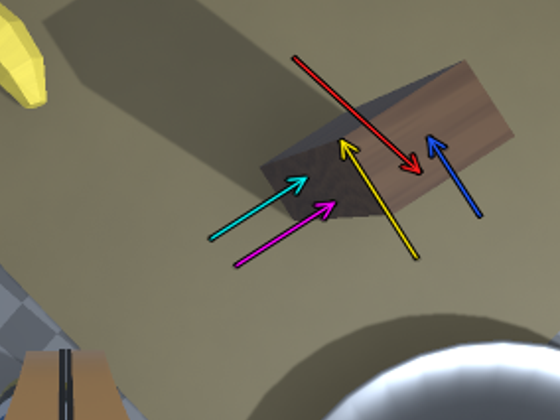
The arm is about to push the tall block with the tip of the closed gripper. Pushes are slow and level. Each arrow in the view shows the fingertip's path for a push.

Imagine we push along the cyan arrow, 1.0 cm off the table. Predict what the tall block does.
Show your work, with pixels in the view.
The push goes from (211, 238) to (305, 178).
In the view, it goes mostly right.
The center of mass is at (364, 154). Projected to the push's height, it's at (327, 164).
The push's line passes through the center of mass.
Pushing right, through the center of mass, slides it with almost no turn.
Answer: It slides along with almost no turn.
